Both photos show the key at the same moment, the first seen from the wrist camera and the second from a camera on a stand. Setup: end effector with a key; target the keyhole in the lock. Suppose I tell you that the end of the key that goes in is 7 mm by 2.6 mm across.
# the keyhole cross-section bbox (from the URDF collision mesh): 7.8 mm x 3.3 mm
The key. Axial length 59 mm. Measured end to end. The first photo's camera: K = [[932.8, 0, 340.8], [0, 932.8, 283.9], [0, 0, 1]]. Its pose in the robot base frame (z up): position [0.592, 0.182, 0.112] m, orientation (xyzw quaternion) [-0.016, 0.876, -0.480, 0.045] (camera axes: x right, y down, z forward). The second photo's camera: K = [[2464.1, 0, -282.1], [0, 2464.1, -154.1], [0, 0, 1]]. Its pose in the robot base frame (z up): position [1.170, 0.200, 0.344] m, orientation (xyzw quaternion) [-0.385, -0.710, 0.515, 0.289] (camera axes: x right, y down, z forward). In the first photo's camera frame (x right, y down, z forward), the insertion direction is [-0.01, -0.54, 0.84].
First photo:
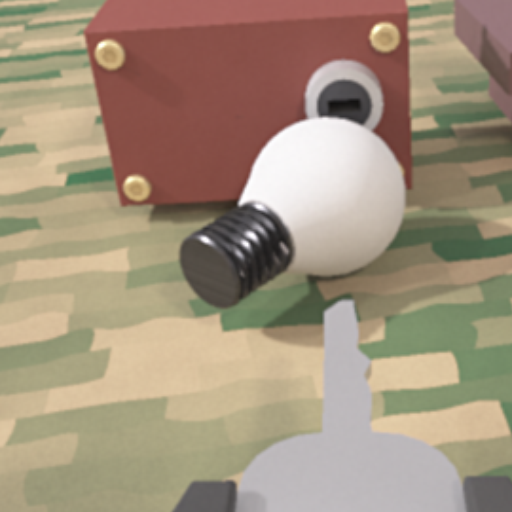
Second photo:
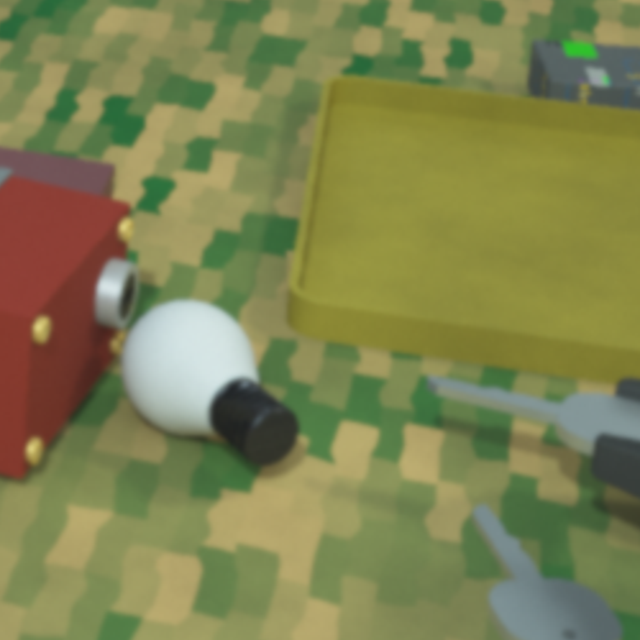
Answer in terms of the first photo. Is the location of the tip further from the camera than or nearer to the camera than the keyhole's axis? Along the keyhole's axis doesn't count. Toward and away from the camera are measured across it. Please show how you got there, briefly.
The first photo: tip at [346, 307], keyhole at [344, 106]
The second photo: tip at [428, 381], keyhole at [127, 296]
Let g be the gap along the axis, d the offset away from the first photo's camera, and s the offset to the right in the first photo
s ≈ -0.3 mm
In the first photo it looks 32.0 mm out along the axis: 0.37 g + 0.93 d = 32.0
In the second photo it looks 77.2 mm out along the axis: 0.96 g + 0.12 d + 0.24 s = 77.2
Solving: g = 80.2 mm, d = 2.5 mm
Answer: further

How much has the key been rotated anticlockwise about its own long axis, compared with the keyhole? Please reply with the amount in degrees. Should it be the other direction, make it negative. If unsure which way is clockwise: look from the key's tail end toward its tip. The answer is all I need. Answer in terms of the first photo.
-3

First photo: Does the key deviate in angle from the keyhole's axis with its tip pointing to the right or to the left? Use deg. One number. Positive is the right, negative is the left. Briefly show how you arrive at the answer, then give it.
Tip at [346, 307]
30 mm back along its center line: [349, 431]
If it were straight, that would be at [349, 431]
The difference has a component of 0.0 px to the right
At about 7.44 px/mm, that's 0.0 / 7.44 = 0.0 mm
Its tail end leans asin(0.0 / 30) = 0° that way
Answer: 0
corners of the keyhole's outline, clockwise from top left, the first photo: [327, 100], [360, 98], [361, 111], [328, 113]
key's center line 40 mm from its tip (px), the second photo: [592, 422]
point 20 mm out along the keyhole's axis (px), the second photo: [200, 314]
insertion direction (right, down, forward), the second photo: [-0.88, -0.15, 0.45]
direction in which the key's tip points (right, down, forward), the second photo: [-0.88, -0.15, 0.45]
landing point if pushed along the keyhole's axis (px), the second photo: [126, 306]
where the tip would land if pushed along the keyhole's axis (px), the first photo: [343, 117]
